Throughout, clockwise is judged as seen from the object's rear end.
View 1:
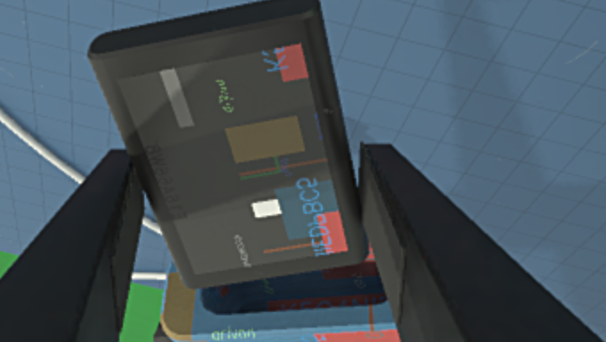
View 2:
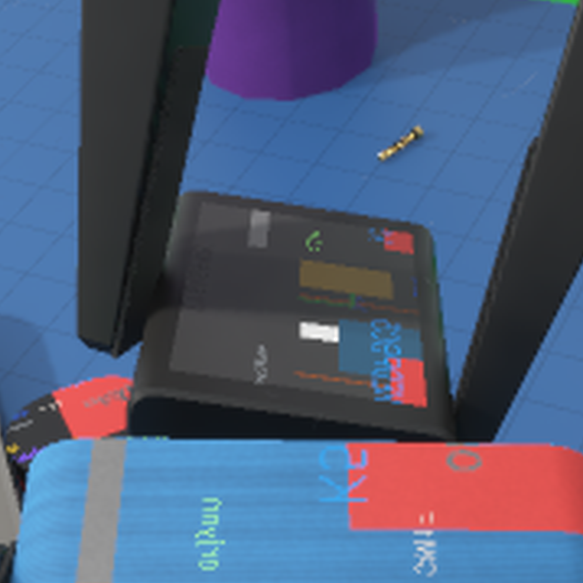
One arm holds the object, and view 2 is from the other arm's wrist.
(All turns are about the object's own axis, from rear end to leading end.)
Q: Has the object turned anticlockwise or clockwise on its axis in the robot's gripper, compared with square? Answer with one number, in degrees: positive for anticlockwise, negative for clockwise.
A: -2
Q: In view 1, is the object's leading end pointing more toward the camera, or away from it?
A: away
